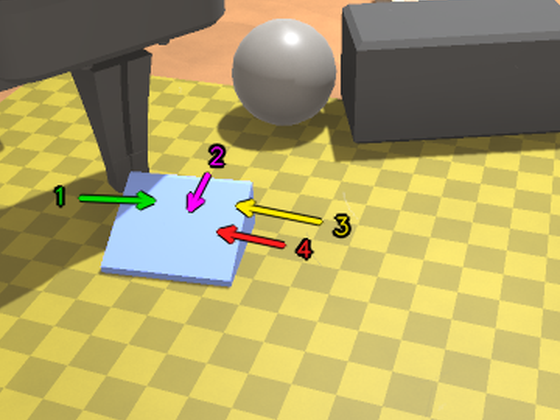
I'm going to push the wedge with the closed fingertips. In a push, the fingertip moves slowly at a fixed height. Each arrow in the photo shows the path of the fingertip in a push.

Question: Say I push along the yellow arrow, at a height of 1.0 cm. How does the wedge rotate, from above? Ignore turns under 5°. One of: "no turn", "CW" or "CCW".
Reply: CCW
